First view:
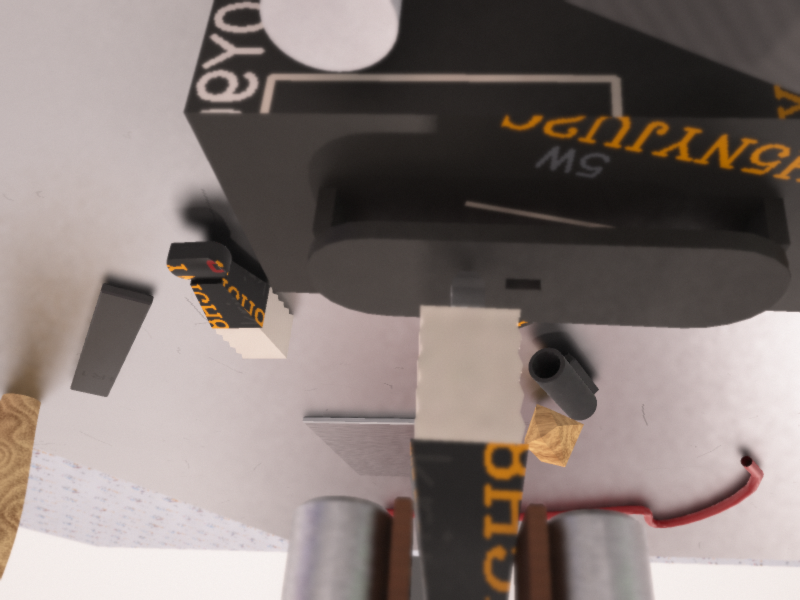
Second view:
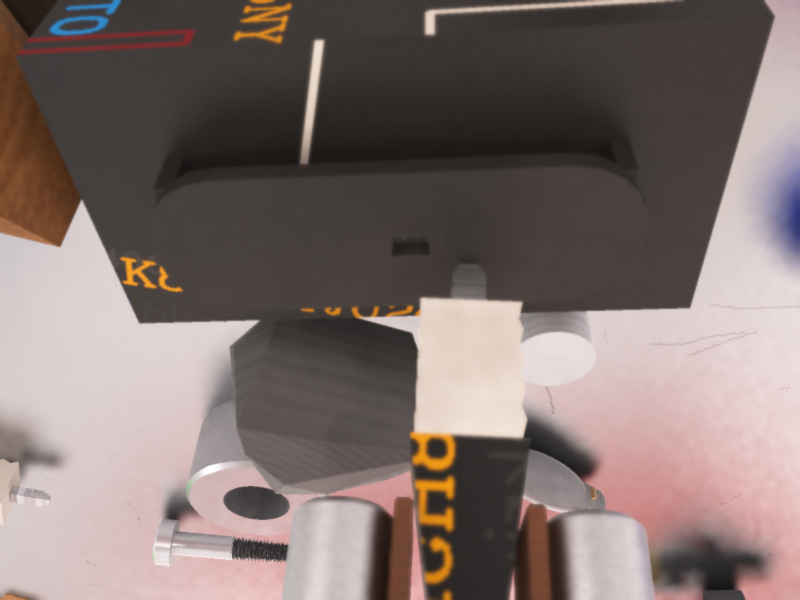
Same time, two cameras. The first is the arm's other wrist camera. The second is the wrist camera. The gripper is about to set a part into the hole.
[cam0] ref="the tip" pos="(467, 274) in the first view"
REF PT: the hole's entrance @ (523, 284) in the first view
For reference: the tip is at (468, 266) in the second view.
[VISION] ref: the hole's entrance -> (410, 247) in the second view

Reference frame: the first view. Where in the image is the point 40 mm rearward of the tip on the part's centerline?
(465, 511)

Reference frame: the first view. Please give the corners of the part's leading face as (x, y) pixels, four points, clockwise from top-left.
(460, 271), (476, 271), (475, 277), (459, 276)

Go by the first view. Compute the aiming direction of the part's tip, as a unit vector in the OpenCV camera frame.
[0.06, -0.81, 0.58]

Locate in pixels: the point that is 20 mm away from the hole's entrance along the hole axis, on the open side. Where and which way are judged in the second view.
(407, 342)

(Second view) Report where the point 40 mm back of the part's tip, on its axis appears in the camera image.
(466, 506)

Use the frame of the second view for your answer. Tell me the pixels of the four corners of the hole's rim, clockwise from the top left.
(390, 239), (428, 237), (429, 255), (392, 256)

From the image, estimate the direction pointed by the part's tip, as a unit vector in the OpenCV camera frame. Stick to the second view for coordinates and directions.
[0.06, -0.81, 0.58]

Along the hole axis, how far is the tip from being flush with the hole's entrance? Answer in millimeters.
1 mm

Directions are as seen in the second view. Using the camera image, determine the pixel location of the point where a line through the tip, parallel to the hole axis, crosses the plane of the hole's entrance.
(468, 264)

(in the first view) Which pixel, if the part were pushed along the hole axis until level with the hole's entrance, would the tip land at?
(468, 270)

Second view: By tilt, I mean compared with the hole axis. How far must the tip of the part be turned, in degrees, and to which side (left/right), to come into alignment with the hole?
2 degrees, left

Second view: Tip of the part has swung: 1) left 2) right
2

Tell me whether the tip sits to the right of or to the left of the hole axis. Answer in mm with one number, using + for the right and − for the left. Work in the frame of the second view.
9

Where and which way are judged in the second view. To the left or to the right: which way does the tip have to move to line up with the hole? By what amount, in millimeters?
Left, 9 mm

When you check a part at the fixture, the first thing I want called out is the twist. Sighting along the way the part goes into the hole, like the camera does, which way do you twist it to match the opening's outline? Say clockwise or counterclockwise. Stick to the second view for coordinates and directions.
counterclockwise

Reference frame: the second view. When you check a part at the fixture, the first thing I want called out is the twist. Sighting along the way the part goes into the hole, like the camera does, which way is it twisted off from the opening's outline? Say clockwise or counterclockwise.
clockwise

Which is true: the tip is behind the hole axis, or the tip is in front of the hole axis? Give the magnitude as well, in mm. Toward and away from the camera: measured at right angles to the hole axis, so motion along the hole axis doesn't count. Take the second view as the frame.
Behind, 4 mm

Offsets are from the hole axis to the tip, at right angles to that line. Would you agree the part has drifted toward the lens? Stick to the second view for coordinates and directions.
No

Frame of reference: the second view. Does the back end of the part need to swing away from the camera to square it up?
No

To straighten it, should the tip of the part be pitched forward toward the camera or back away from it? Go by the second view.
The tip should be pitched back away from the camera.

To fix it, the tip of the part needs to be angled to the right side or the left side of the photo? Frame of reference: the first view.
It needs to be angled to the right side.
